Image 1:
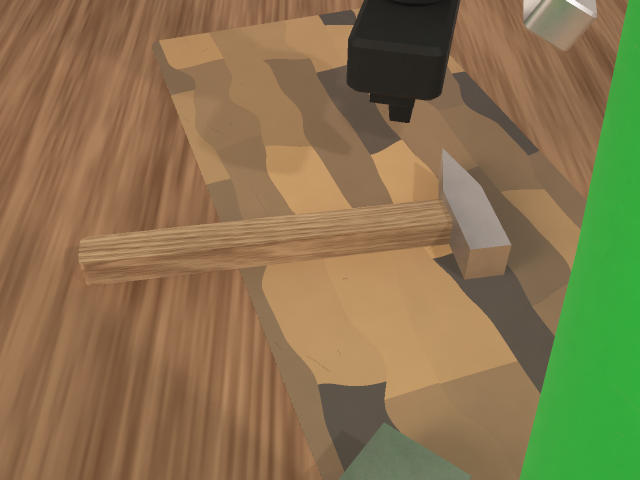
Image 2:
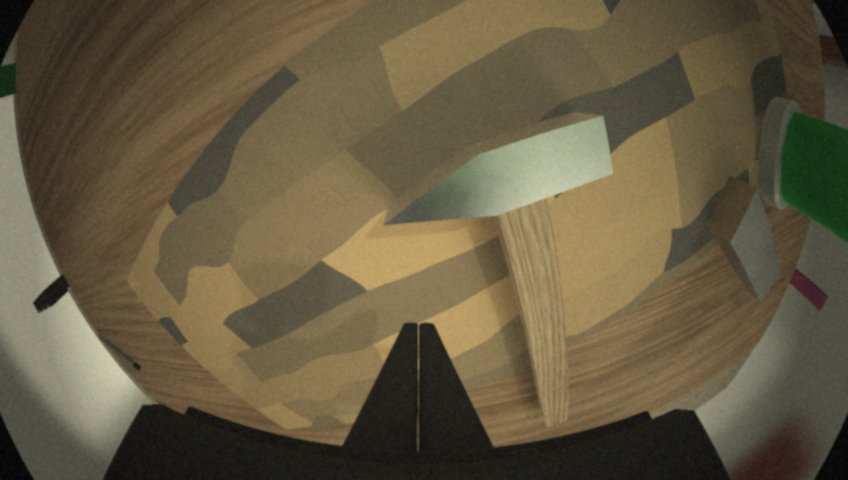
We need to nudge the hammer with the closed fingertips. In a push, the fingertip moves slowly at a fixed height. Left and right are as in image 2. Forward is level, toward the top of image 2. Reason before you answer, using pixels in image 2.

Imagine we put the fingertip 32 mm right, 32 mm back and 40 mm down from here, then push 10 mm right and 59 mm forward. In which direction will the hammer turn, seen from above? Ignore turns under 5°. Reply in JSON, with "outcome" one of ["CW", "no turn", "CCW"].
Center of mass: (524, 201)
Path: (484, 319) to (524, 206)
Looking along the push, its line passes 3 mm right of the center of mass.
The fingertip meets that side 58° from head-on, so it slides along it, and the force ends up right of the center of mass.
That turns it counterclockwise.
Answer: {"outcome": "CCW"}
